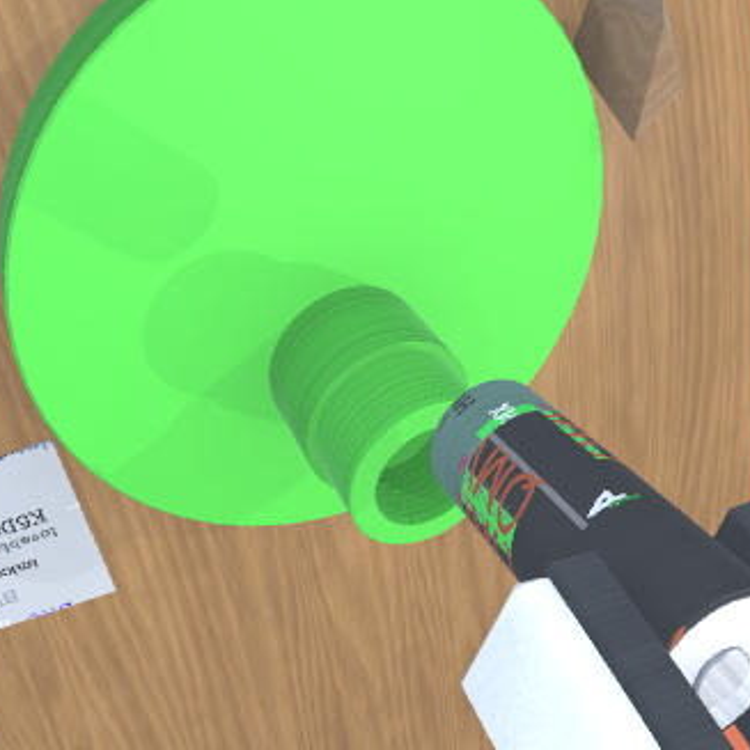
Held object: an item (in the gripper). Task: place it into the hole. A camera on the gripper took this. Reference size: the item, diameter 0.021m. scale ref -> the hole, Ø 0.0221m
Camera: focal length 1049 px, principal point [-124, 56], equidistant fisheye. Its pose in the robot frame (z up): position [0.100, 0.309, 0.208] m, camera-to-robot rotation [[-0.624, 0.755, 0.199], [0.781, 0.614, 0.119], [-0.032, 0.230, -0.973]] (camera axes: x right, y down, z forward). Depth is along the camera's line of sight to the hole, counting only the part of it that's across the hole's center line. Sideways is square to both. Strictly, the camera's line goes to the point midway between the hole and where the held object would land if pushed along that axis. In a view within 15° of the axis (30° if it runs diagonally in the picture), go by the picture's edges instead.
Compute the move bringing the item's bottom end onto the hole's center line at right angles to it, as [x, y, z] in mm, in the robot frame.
[13.8, 13.3, 0.0]
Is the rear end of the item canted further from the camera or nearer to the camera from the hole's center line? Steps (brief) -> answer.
If it were straight, the item would be seen about 46° from end-on
It's seen about 34° from end-on
Its rear end leans 46 - 34 = 12° nearer to the camera, so its tip points further from the camera
Answer: Nearer
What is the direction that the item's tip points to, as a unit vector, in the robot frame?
[0.07, 0.20, -0.98]
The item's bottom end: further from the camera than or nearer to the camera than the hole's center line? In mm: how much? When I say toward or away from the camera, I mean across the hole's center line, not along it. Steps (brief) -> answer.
Tip at [488, 439], hole at [429, 476]
Gap along the axis ≈ 16.8 mm
Pushed straight in, it lands at [445, 388]
Its miss has a component of 57.9 px nearer to the camera
Scale that way ≈ 3.83 px/mm
Offset = 57.9 / 3.83 = 15.1 mm
Answer: 15.1 mm nearer
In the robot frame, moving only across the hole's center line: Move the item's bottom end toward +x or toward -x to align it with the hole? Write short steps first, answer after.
Move to the right ≈ -11.7 mm, along [-0.99, 0.14, 0.00]
Move further from the camera ≈ 15.1 mm, along [0.14, 0.99, 0.00]
x: -11.7 × -0.99 + 15.1 × 0.14 = 13.7 mm
Answer: +x
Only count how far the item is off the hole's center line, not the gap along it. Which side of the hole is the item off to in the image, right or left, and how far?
Right, 11.7 mm
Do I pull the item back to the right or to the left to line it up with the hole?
left
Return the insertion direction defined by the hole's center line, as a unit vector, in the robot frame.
[0.00, 0.00, -1.00]
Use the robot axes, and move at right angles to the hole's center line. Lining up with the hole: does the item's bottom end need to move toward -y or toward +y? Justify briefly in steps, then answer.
Move to the right ≈ -11.7 mm, along [-0.99, 0.14, 0.00]
Move further from the camera ≈ 15.1 mm, along [0.14, 0.99, 0.00]
y: -11.7 × 0.14 + 15.1 × 0.99 = 13.3 mm
Answer: +y
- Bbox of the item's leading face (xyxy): [429, 378, 544, 498]
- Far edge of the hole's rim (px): [453, 507]
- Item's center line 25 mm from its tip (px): [553, 505]
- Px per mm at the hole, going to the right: 5.5
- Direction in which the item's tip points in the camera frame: [0.14, -0.05, 0.99]
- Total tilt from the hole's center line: 12°
